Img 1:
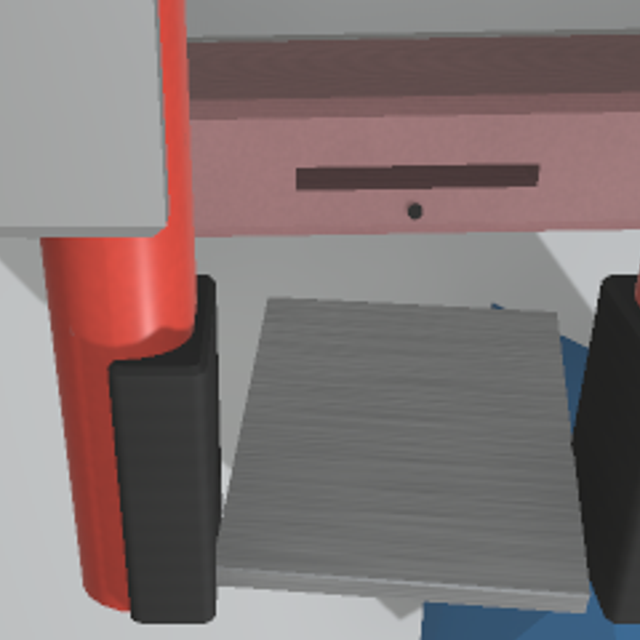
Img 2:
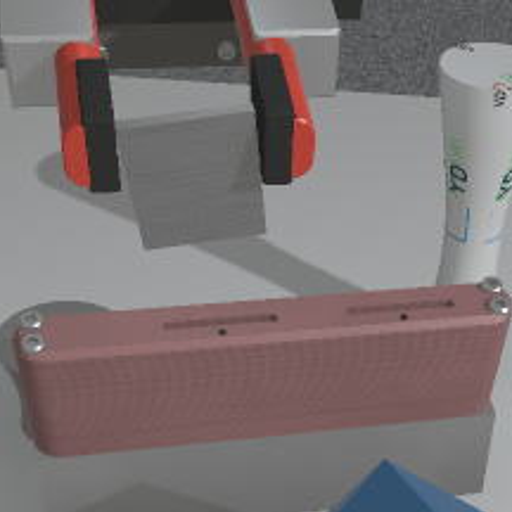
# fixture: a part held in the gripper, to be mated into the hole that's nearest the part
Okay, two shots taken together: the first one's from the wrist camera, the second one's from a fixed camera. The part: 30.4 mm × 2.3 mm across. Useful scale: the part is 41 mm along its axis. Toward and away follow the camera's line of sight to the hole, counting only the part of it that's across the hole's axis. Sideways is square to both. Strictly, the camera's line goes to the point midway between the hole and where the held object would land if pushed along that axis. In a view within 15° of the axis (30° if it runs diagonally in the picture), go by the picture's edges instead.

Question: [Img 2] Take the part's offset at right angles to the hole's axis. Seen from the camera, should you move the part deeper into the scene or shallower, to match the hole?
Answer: Deeper
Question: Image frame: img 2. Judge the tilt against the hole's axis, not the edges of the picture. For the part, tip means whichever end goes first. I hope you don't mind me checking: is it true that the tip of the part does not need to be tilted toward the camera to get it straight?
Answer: No
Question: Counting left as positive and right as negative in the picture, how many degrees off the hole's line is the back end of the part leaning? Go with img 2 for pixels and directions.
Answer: 5.4°
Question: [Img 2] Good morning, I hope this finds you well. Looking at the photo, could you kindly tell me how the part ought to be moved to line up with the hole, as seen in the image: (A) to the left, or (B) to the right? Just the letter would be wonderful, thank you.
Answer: B
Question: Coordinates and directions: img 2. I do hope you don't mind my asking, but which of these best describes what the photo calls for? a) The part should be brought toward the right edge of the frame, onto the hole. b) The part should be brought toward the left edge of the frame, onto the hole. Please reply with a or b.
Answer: a
